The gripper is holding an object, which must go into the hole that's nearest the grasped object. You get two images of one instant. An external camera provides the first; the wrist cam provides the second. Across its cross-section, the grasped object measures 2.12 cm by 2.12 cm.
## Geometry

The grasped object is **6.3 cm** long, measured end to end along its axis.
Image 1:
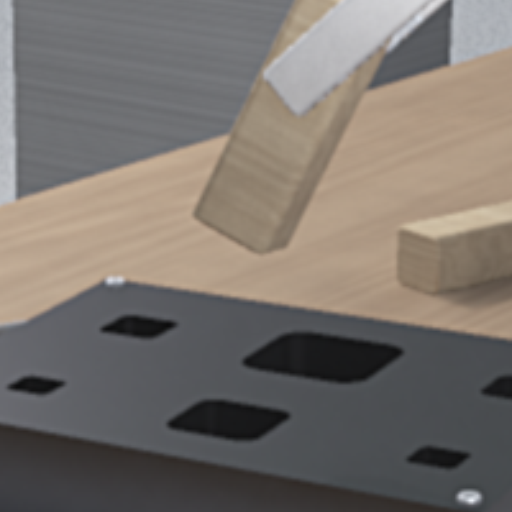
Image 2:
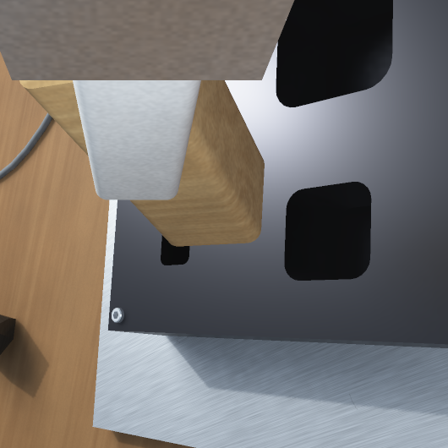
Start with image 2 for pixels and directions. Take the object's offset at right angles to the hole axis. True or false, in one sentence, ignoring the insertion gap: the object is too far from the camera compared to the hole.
False, it is not too far from the camera.
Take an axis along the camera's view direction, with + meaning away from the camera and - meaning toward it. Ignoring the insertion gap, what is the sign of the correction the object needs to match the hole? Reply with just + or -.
+
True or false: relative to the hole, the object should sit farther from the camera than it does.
True
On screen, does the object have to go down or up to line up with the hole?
Up
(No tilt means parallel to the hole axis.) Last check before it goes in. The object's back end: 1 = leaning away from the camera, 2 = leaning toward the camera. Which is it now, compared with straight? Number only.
2
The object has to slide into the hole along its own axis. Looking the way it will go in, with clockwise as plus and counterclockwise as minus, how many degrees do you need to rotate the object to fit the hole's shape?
+5.0°
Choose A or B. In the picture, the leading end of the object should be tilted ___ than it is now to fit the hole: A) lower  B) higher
B
